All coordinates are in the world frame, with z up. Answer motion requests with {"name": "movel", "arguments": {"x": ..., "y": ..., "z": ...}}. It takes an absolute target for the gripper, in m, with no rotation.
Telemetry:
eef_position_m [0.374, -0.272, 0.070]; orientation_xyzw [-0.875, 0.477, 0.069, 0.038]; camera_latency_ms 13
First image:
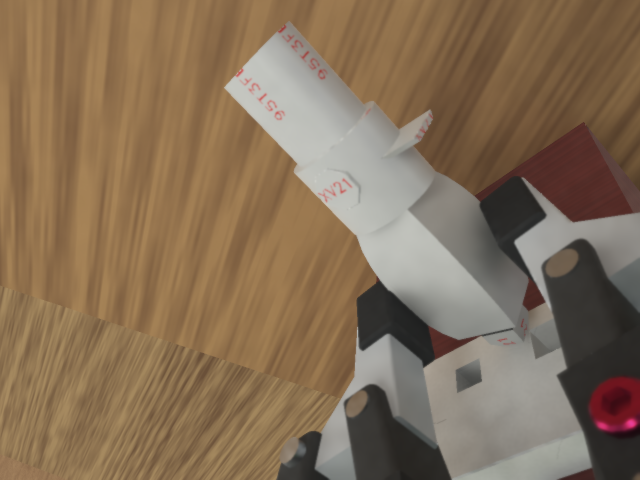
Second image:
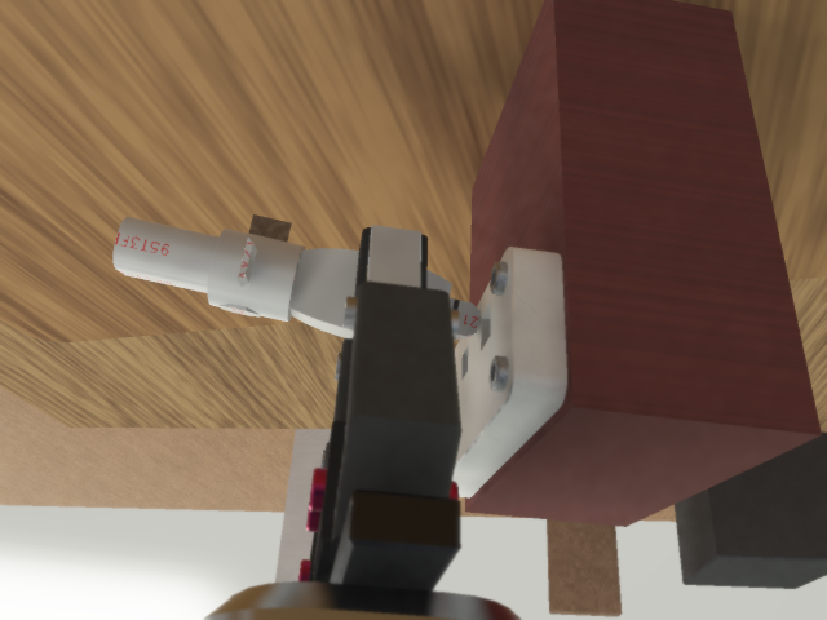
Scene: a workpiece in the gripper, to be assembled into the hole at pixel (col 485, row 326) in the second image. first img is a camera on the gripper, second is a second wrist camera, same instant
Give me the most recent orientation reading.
[-0.875, 0.477, 0.069, 0.038]
